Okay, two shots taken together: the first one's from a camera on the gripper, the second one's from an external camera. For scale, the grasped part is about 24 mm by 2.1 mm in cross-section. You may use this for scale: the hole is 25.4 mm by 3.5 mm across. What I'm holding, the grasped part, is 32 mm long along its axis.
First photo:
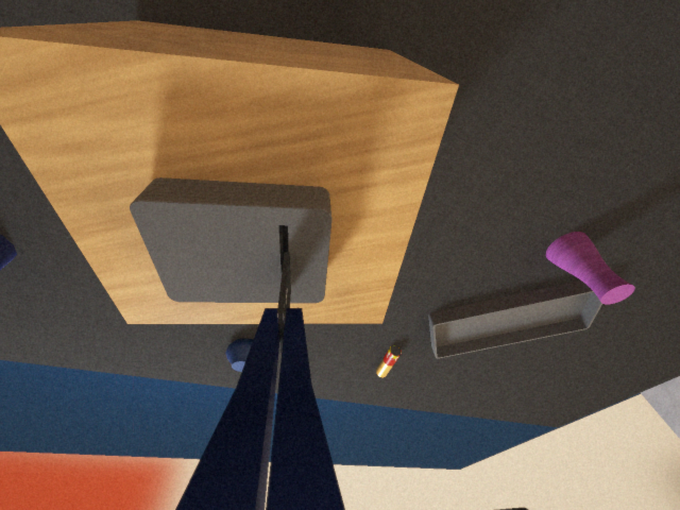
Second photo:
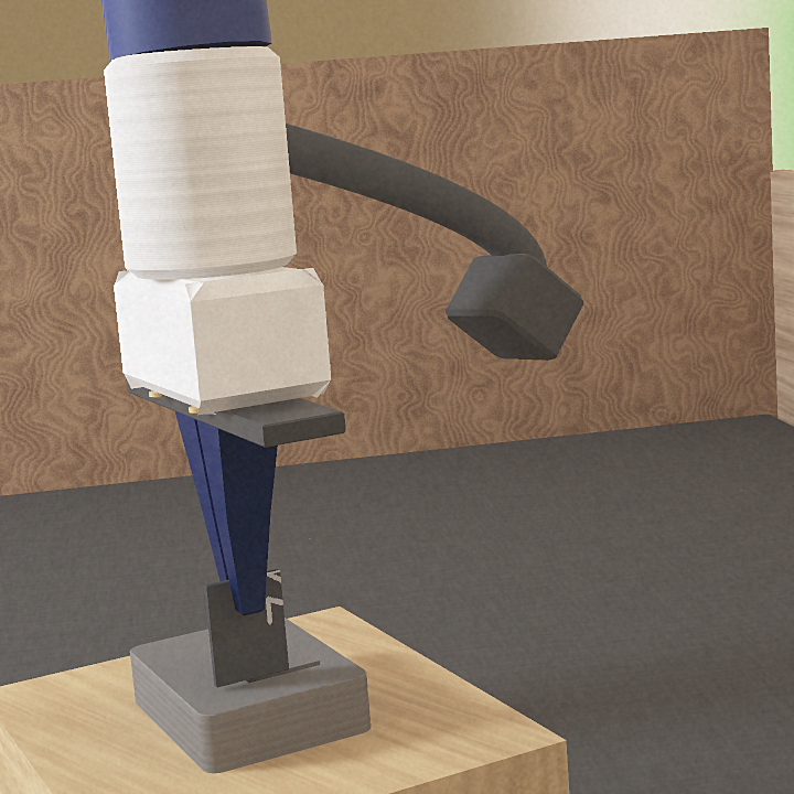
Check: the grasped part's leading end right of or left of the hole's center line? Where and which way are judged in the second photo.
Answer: left

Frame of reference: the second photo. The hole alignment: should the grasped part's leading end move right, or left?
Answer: right

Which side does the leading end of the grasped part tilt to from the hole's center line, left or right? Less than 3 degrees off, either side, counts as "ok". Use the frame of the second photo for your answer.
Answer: ok

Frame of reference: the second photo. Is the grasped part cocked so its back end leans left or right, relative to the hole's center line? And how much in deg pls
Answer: 0 degrees

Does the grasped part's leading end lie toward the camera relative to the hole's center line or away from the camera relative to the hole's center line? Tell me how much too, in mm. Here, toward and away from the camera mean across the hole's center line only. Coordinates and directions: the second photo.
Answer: toward, 5.3 mm

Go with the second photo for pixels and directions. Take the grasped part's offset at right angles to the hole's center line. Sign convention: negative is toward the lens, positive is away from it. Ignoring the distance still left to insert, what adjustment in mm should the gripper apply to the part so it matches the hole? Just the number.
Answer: 5.3
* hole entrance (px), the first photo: [284, 250]
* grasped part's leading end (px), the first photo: [288, 272]
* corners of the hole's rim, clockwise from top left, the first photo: [278, 225], [288, 225], [289, 272], [281, 272]
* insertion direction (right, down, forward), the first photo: [-0.07, -0.65, 0.76]
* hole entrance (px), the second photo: [284, 671]
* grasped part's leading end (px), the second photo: [252, 677]
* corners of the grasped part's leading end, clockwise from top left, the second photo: [214, 686], [286, 667], [289, 669], [216, 688]
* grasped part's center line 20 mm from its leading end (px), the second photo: [246, 615]
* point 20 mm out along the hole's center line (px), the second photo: [278, 610]
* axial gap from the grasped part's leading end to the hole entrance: 1.2 mm
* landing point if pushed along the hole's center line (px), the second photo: [252, 681]
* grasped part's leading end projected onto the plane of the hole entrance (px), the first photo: [288, 270]

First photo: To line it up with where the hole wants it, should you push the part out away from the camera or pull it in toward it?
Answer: Pull in

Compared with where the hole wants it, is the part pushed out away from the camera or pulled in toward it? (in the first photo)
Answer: Pushed out
